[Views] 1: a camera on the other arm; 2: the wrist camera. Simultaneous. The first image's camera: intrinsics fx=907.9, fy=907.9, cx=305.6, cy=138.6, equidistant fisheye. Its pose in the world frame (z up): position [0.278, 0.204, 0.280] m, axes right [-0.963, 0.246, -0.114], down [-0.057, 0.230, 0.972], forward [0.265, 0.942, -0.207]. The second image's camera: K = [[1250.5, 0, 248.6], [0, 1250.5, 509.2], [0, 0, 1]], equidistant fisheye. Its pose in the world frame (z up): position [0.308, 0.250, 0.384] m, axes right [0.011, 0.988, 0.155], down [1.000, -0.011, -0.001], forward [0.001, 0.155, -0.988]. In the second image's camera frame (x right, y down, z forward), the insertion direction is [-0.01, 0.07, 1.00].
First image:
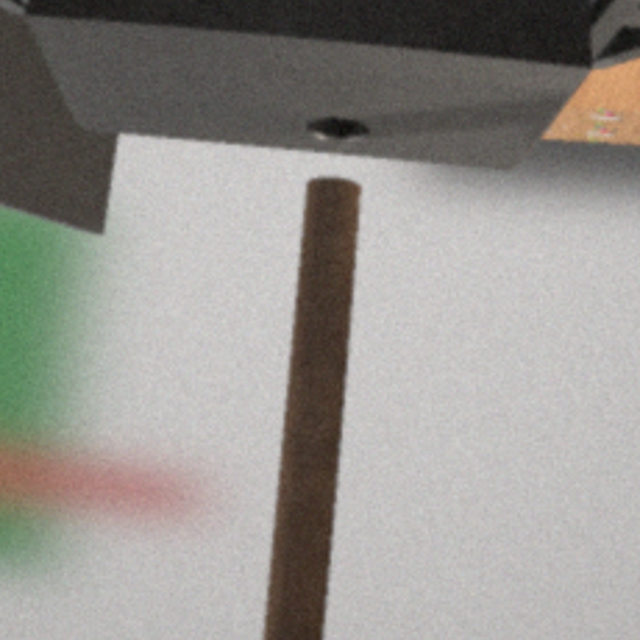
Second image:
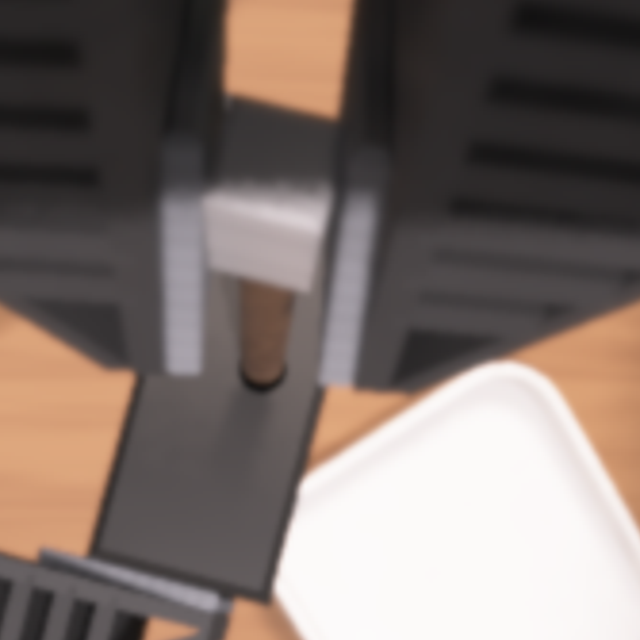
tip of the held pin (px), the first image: x=333, y=185
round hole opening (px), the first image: x=338, y=129
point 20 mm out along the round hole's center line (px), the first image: x=316, y=393
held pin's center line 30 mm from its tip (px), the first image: x=297, y=596
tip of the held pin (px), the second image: x=262, y=360
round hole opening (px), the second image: x=262, y=369
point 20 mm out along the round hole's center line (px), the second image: x=266, y=325
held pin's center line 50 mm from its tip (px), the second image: x=274, y=194
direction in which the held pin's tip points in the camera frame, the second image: [0.00, 0.06, 1.00]
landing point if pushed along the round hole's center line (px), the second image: x=262, y=368
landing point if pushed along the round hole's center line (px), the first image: x=338, y=129
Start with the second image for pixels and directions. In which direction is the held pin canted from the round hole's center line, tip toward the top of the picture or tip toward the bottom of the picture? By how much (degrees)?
0°
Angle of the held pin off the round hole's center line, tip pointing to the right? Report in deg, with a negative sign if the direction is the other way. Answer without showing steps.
0
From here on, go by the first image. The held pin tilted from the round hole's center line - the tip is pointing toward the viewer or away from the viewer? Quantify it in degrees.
0°
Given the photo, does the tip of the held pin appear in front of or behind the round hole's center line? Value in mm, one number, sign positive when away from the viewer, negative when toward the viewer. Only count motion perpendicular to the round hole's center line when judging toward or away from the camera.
0.0
